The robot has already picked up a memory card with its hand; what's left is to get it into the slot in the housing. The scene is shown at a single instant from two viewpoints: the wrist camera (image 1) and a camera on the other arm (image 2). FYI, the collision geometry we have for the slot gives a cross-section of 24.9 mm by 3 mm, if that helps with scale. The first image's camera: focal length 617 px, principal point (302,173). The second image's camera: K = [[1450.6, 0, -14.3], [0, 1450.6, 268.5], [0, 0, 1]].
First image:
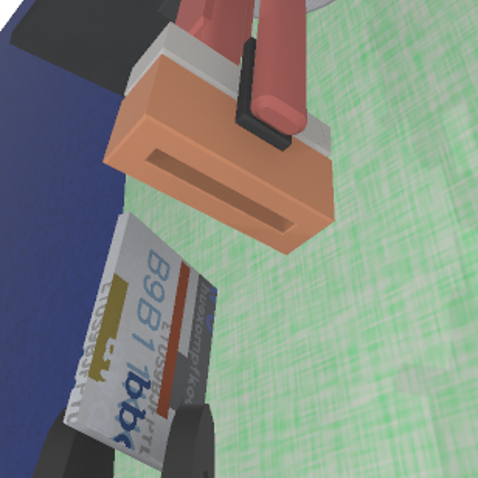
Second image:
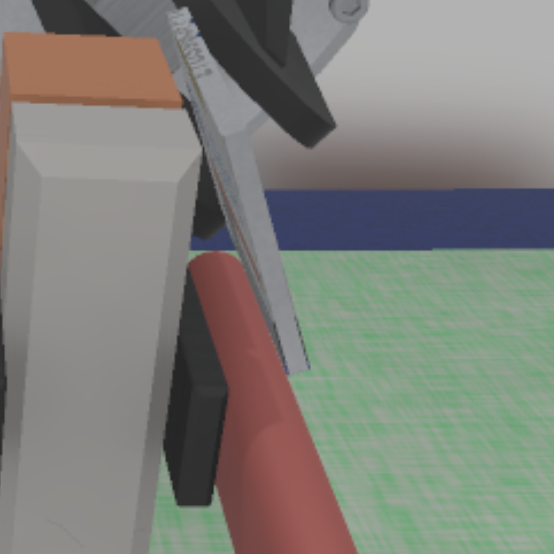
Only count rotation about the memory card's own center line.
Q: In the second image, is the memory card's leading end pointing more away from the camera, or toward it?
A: toward
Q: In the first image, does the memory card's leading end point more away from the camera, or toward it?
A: away
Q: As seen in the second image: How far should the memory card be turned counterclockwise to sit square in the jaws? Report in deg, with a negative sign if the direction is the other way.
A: 28
